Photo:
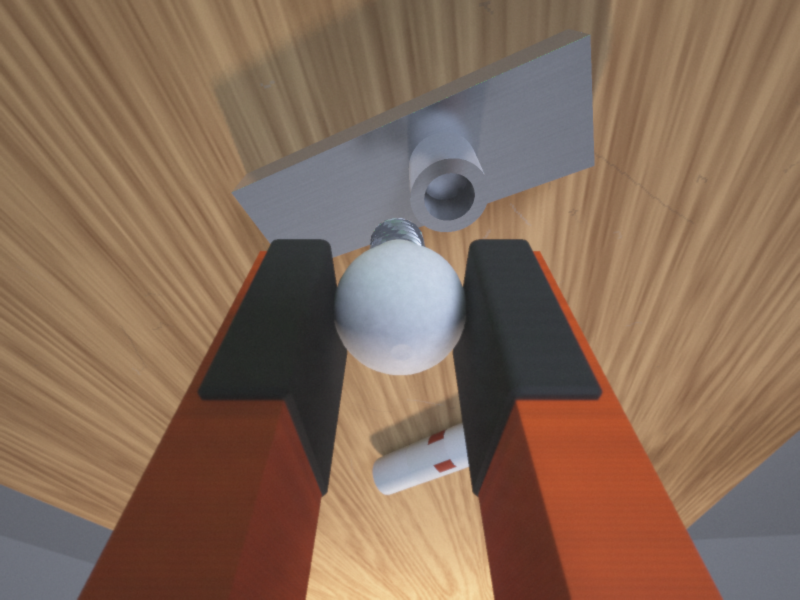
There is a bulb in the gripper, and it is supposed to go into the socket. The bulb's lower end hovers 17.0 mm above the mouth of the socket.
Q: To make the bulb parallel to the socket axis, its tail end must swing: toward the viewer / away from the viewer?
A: away
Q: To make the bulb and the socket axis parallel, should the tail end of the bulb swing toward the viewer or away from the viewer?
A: away
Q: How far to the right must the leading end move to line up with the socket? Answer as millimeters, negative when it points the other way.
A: 13.3
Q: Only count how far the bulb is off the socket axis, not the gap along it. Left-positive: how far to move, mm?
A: -13.3 mm
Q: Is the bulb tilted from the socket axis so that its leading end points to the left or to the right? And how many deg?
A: left, 3 deg
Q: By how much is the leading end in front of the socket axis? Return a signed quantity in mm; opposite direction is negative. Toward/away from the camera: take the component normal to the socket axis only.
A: -0.3
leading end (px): (397, 242)
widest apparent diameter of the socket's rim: 52 px
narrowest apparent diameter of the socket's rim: 46 px
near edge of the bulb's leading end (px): (392, 217)
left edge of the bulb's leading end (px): (371, 245)
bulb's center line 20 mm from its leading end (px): (399, 290)
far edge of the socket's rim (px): (450, 220)
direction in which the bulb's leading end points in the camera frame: [-0.03, -0.56, 0.83]
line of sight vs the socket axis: 27 deg
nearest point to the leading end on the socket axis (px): (457, 233)
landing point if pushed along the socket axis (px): (397, 206)
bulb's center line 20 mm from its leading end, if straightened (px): (396, 303)
